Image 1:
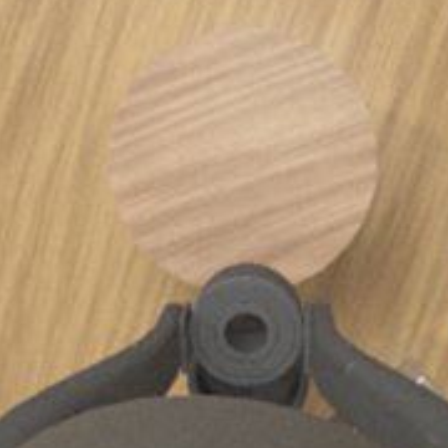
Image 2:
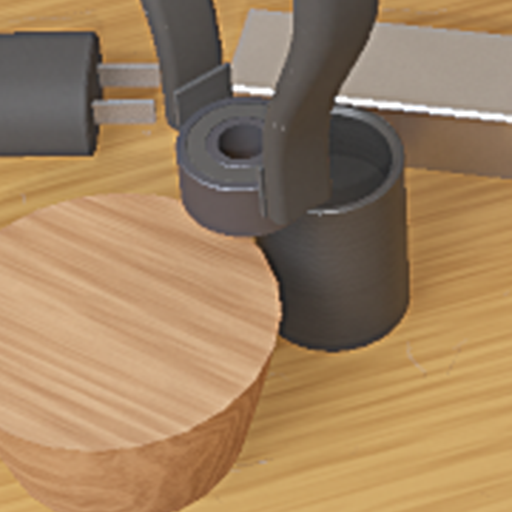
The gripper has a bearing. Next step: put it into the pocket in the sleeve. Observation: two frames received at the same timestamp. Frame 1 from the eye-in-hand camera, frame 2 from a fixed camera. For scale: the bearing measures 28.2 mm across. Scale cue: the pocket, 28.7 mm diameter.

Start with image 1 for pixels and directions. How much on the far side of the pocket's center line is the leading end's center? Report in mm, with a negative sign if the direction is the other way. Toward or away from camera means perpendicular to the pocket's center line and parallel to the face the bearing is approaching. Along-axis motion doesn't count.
-20.3
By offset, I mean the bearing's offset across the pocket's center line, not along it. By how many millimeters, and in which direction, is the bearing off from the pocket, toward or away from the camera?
20.3 mm toward the camera
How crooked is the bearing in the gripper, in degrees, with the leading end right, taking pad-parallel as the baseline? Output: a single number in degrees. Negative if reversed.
0.0
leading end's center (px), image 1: (248, 315)
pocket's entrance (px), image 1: (247, 382)
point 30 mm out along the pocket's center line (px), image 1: (243, 433)
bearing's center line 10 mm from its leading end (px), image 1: (246, 327)
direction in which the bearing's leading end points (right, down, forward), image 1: [0.00, -0.27, 0.96]
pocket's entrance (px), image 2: (325, 155)
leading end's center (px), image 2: (247, 189)
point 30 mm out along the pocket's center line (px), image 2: (318, 53)
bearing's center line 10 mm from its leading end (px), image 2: (243, 155)
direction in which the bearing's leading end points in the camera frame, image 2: [0.08, 0.72, 0.68]
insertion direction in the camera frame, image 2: [0.08, 0.72, 0.68]
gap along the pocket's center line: 2.7 mm
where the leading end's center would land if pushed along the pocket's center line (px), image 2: (247, 198)
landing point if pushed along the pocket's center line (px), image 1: (248, 311)
